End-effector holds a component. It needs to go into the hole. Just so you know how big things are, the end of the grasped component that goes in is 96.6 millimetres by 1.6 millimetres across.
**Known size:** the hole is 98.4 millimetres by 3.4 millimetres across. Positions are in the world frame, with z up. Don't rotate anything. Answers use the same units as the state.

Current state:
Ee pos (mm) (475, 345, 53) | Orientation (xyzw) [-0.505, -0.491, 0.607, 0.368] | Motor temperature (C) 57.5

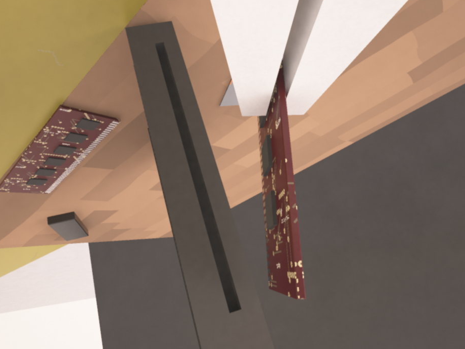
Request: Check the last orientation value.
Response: [-0.505, -0.491, 0.607, 0.368]
